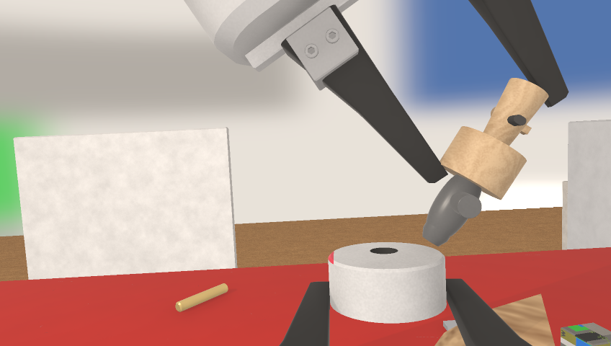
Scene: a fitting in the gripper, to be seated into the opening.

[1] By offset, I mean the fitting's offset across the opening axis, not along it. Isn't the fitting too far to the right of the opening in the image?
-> Yes
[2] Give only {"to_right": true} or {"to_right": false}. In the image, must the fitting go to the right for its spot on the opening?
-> {"to_right": false}
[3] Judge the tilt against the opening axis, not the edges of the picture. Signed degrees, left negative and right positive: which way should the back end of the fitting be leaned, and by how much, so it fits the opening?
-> -33.3°
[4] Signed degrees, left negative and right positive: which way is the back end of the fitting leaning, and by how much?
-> +33.3°
